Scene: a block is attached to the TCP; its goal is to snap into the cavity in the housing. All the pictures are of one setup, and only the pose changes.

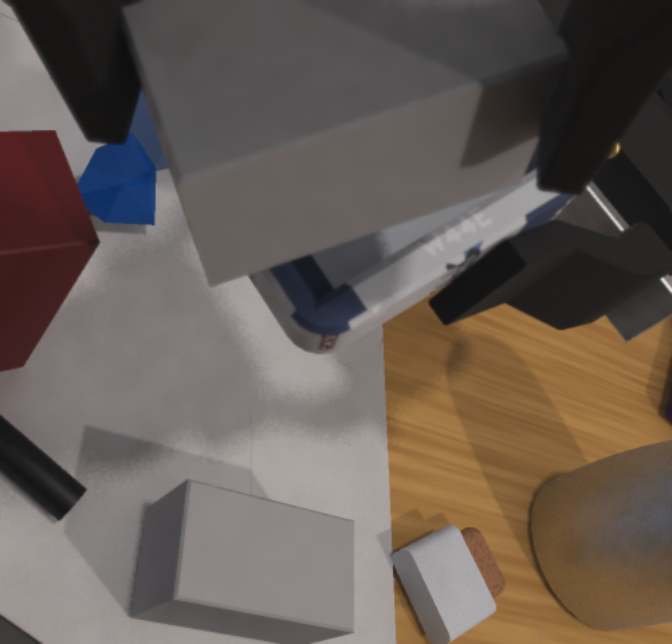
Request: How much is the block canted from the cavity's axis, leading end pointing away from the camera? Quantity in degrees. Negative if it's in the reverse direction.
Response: -5

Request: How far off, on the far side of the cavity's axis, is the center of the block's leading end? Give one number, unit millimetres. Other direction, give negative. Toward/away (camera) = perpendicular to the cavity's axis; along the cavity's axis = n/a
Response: -12.4

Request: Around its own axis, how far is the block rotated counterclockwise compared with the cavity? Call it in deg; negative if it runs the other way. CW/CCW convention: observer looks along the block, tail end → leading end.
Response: -13
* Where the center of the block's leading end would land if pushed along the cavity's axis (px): (325, 197)
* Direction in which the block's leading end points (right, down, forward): [0.07, 0.38, 0.92]
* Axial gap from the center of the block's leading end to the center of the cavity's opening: 14.6 mm

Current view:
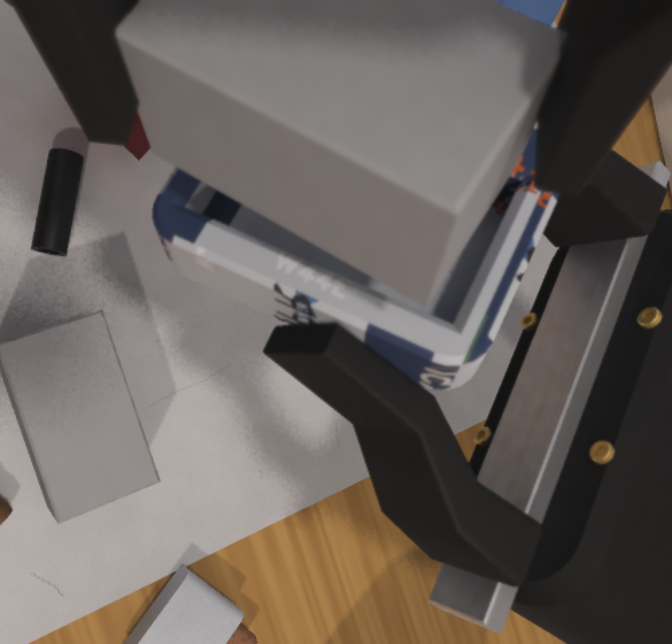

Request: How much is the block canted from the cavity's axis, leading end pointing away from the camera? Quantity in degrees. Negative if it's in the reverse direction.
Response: 1

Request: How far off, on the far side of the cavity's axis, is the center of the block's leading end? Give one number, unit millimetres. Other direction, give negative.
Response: -2.9

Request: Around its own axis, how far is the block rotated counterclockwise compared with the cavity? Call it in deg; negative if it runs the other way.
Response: -6
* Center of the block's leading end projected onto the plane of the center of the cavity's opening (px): (331, 201)
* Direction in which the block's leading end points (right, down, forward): [0.07, 0.36, 0.93]
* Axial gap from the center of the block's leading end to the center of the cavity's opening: 14.1 mm

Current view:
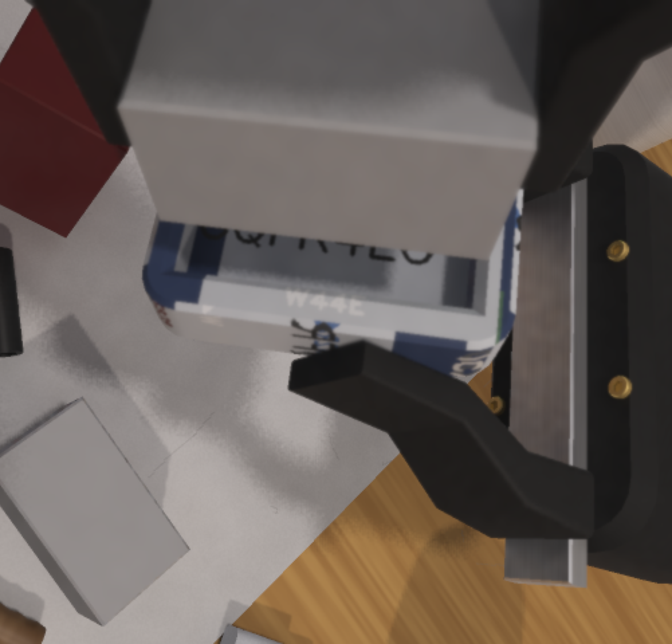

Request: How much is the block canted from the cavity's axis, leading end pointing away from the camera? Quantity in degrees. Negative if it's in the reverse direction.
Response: 0

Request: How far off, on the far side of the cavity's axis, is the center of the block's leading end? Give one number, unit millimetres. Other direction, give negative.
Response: 0.0

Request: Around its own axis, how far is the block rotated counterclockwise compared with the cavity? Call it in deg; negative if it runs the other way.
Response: 0
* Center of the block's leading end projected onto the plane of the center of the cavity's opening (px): (332, 207)
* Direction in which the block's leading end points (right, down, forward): [0.07, 0.38, 0.92]
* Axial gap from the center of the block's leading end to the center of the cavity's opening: 15.4 mm

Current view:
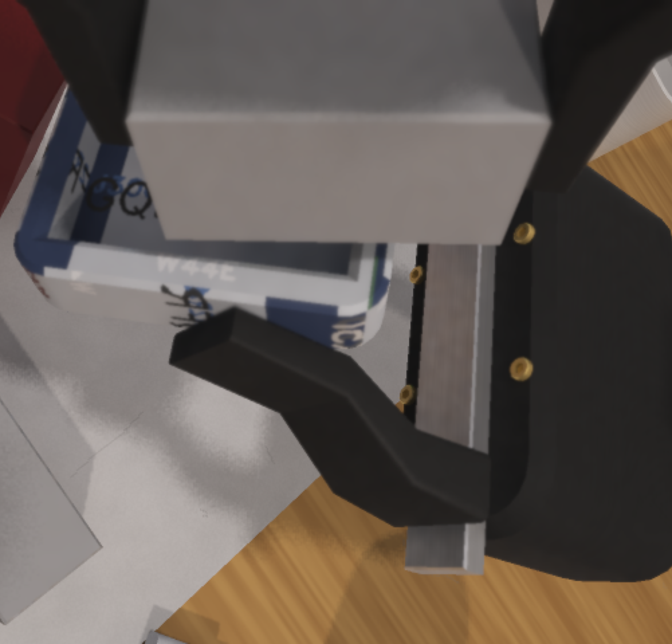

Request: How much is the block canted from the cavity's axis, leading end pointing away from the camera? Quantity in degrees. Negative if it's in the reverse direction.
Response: 0

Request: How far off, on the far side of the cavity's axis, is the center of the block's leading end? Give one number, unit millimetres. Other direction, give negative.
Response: -6.7

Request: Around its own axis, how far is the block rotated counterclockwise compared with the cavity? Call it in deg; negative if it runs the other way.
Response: 7
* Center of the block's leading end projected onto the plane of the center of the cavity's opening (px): (331, 193)
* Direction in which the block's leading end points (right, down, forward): [0.06, 0.42, 0.90]
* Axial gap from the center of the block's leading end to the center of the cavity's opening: 8.5 mm

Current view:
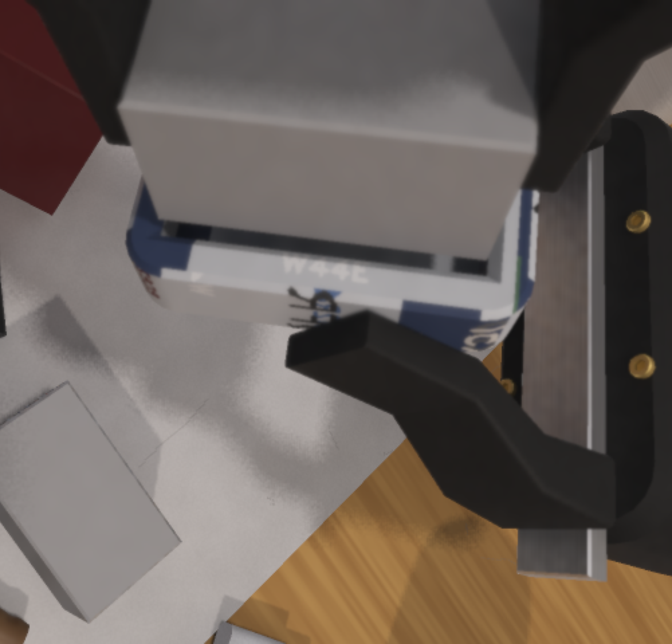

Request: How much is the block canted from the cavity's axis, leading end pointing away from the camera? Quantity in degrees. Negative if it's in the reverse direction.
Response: 0

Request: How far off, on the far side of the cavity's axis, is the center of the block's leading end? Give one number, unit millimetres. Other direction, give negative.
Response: 0.0

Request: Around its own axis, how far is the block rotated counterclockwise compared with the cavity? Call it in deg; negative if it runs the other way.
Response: 0
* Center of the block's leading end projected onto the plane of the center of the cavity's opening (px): (331, 166)
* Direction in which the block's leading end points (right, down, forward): [0.06, 0.37, 0.93]
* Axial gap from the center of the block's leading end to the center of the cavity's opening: 1.8 mm
